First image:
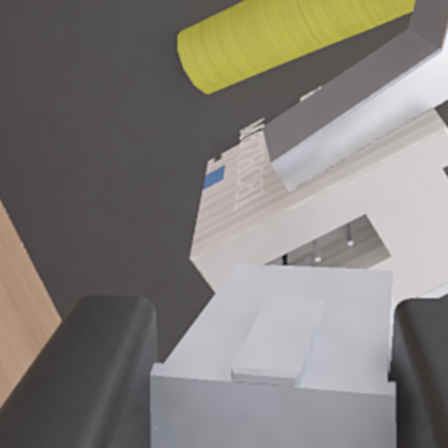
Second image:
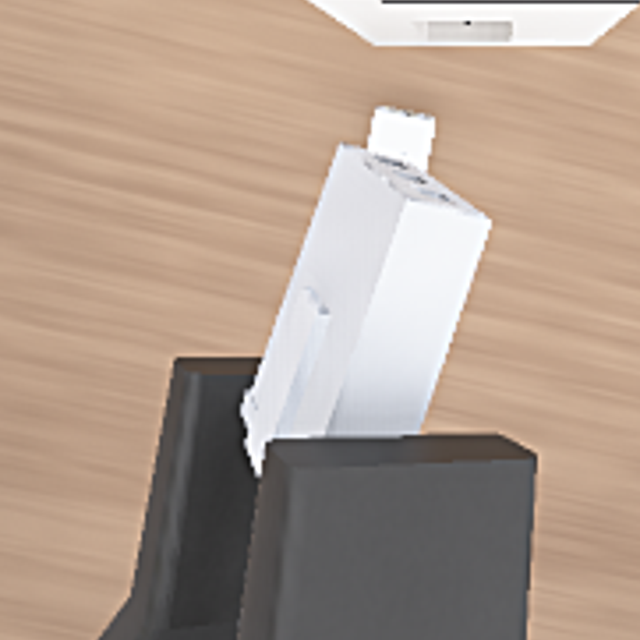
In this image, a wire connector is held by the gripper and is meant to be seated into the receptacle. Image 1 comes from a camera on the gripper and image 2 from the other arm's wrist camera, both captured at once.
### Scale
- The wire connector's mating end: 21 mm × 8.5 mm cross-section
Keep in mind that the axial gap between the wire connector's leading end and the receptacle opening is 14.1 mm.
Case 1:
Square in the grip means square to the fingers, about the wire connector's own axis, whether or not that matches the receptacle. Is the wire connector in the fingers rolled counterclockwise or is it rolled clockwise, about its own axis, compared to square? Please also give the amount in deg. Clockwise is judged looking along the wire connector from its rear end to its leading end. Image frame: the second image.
3° counterclockwise
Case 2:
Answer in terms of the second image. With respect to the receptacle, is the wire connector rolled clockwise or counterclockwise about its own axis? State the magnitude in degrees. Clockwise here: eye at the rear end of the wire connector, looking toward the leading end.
27° clockwise
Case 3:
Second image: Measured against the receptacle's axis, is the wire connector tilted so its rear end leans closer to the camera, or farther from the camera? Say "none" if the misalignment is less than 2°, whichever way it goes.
farther
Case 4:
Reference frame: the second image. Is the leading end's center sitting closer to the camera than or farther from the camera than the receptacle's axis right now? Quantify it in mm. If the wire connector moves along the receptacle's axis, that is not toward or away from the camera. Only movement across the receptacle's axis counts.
0.8 mm closer
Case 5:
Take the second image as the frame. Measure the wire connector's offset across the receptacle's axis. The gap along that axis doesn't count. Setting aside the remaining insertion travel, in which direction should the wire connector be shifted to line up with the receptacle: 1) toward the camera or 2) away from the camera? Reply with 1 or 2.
2
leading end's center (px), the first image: [315, 296]
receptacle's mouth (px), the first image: [318, 265]
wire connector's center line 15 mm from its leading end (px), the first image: [295, 352]
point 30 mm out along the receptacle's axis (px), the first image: [340, 425]
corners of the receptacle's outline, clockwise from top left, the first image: [245, 273], [365, 213], [392, 256], [274, 313]
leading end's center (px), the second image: [410, 177]
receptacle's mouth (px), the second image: [466, 33]
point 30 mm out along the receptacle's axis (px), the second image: [464, 346]
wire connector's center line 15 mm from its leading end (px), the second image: [357, 326]
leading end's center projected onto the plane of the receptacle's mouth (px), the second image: [411, 32]
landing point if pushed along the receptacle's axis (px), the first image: [308, 237]
